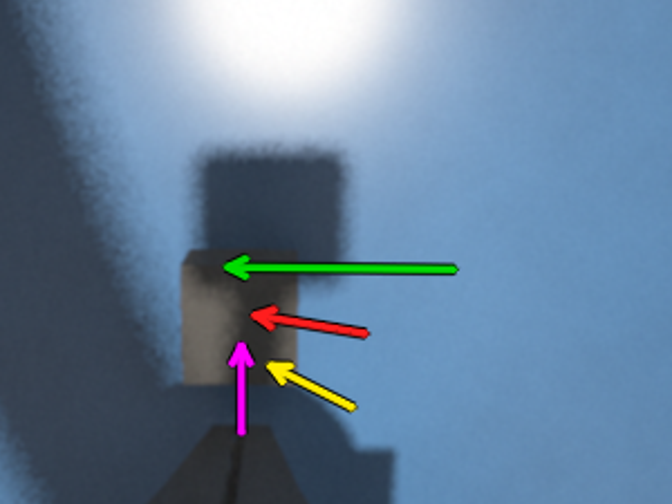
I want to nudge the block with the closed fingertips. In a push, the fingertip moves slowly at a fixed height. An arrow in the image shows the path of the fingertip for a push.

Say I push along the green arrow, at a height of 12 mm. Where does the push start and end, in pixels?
From (453, 269) to (227, 267)

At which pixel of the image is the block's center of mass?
(241, 314)

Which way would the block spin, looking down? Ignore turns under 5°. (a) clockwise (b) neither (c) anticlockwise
c
